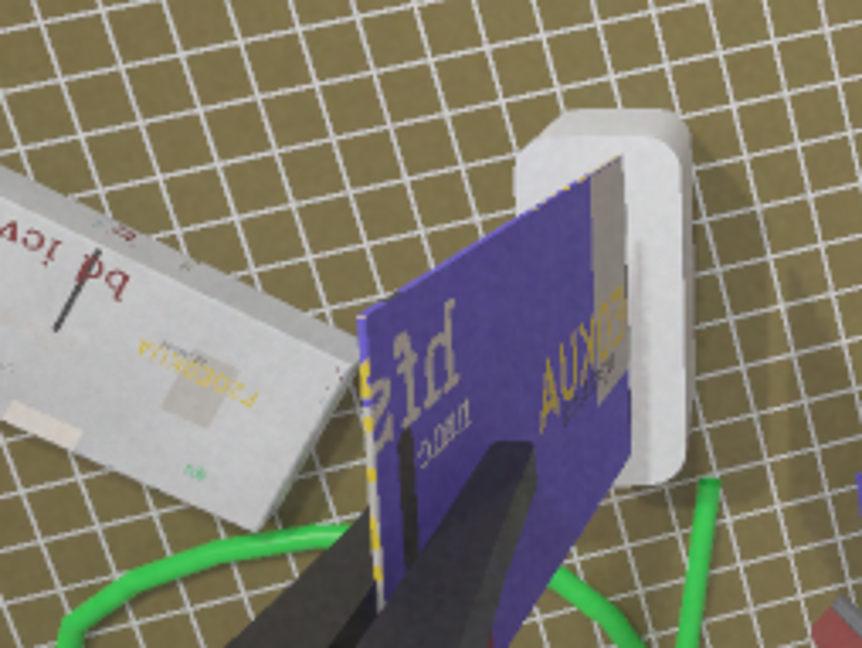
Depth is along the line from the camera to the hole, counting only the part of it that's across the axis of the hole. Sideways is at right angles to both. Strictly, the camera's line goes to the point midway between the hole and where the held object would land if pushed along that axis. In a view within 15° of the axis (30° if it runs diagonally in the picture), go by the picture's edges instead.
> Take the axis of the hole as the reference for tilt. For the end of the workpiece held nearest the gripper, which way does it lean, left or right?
left

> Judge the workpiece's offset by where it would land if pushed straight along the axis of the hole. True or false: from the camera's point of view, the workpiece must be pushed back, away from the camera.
True

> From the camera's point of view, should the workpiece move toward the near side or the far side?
Toward the far side.

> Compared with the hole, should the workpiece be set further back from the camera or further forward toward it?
Further back
